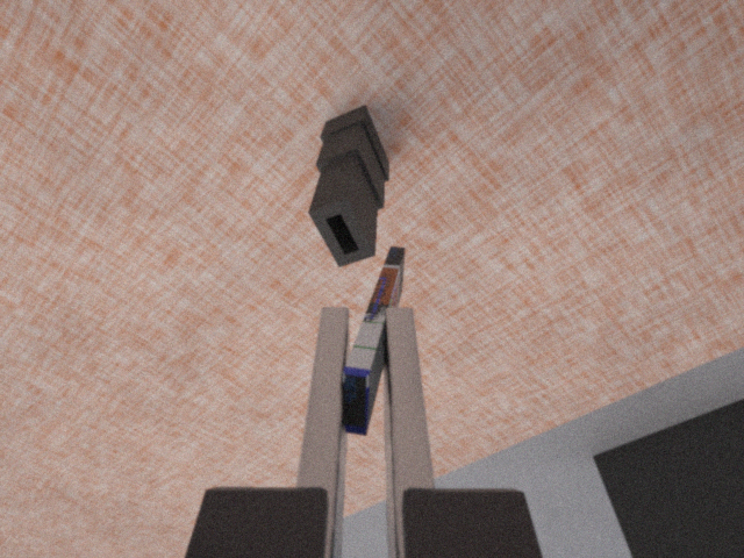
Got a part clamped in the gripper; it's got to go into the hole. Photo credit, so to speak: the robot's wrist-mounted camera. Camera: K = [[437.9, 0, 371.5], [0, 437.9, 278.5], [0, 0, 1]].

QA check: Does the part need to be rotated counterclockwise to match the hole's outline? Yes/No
Yes
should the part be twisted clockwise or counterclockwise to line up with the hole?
counterclockwise
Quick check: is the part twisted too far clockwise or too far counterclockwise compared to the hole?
clockwise
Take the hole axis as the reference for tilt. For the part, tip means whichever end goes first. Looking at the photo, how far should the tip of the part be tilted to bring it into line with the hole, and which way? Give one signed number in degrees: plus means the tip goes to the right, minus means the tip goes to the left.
-9°
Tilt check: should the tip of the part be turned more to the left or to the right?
left
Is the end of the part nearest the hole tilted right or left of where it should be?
right
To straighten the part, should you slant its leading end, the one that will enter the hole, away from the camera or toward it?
toward
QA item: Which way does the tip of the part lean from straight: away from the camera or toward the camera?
The tip leans 12° away from the camera.
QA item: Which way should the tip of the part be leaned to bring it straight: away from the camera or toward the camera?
The tip should be leaned 12° toward the camera.
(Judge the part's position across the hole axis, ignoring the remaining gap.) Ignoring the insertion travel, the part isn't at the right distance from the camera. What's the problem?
It's too far from the camera.
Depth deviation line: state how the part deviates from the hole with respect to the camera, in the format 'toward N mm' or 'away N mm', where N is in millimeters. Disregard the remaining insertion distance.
away 1.5 mm
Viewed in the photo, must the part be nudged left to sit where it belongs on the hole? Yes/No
Yes
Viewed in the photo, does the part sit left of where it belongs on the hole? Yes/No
No
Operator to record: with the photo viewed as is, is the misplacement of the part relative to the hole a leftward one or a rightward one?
Rightward
